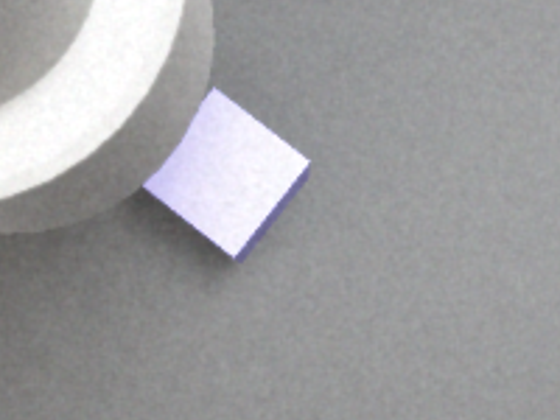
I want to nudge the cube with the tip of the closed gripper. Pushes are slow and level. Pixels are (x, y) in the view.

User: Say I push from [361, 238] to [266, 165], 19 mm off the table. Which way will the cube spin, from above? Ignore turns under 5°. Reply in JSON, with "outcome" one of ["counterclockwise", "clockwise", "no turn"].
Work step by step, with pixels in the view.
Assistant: In the view, it goes mostly left.
The center of mass is at [228, 179].
The push's line passes above the center of mass.
Pushing left, above the center of mass, turns it counterclockwise.
Answer: {"outcome": "counterclockwise"}
